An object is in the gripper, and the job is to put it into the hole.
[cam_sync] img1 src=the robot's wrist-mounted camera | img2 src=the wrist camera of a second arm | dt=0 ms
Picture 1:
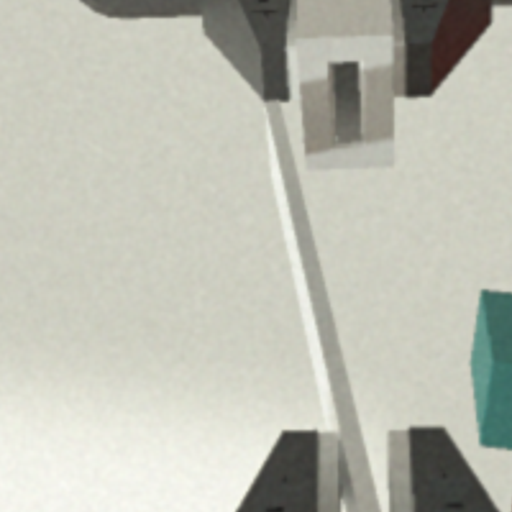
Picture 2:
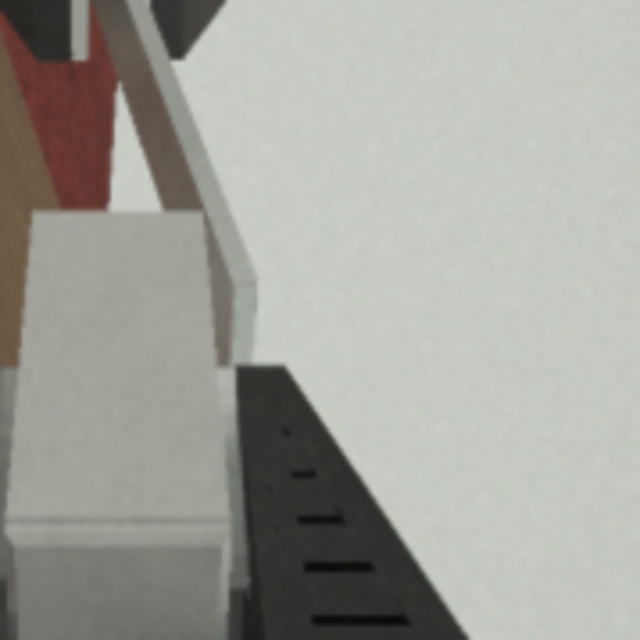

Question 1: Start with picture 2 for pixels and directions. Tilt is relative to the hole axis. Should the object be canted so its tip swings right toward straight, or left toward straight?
Left

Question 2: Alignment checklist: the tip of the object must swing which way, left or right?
left

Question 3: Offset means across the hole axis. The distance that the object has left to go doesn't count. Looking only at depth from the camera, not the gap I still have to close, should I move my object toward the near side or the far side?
Toward the near side.

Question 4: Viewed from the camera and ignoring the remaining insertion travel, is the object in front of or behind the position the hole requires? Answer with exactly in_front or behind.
behind

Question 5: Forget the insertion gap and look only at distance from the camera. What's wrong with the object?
Too far from the camera.

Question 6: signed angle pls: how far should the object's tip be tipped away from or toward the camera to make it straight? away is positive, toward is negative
-4°

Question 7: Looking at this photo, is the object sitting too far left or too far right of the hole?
It's sitting too far right.

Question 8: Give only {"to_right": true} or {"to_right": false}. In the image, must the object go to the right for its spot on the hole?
{"to_right": false}

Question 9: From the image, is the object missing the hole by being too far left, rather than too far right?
No
